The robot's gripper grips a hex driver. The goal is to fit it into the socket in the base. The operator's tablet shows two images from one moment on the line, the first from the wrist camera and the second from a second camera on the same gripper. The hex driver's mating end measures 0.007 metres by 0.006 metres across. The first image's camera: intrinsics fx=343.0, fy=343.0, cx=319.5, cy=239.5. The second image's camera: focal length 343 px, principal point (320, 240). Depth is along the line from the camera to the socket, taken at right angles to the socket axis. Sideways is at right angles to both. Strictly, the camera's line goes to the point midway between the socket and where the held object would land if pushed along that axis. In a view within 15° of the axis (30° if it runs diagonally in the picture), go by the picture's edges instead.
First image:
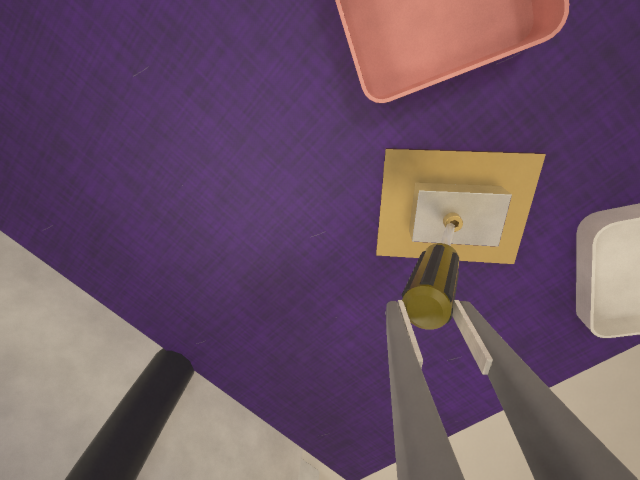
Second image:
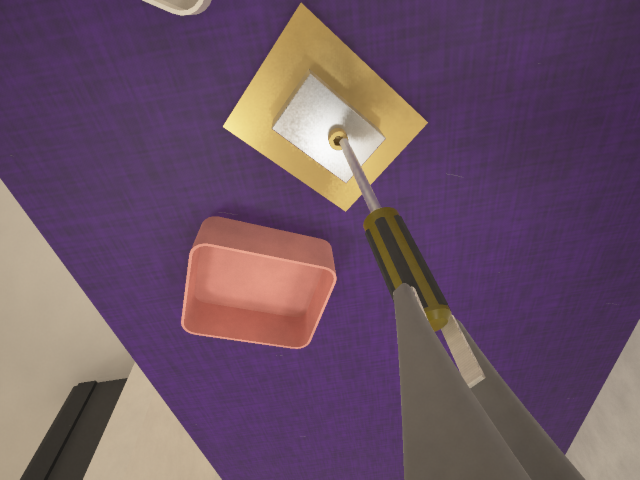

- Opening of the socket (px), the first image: (454, 224)
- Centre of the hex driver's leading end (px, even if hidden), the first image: (450, 226)
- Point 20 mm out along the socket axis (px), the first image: (460, 234)
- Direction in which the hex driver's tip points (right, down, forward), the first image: [0.41, -0.29, 0.87]
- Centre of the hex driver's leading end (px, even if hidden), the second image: (343, 141)
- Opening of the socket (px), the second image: (338, 141)
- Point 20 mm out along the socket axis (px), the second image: (342, 150)
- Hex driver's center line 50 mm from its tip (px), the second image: (365, 187)
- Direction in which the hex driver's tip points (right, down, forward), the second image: [-0.23, -0.75, 0.62]
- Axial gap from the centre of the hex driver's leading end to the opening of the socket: 1.1 mm
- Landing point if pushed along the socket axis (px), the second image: (343, 141)
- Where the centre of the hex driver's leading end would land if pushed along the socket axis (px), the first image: (450, 226)
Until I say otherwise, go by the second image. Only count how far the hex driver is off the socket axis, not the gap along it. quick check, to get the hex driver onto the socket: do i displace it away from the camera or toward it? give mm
toward the camera, 1.4 mm
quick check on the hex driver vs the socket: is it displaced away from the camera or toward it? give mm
away from the camera, 1.4 mm
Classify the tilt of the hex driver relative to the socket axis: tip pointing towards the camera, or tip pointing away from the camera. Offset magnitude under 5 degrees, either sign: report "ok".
Towards
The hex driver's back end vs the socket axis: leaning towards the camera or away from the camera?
Away
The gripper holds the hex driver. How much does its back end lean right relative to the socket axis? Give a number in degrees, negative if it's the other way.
+3
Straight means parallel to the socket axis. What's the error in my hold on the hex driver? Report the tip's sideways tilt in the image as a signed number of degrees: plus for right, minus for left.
-3°
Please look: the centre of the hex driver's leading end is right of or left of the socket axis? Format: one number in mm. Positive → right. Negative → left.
+3.0
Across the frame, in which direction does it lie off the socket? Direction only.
right
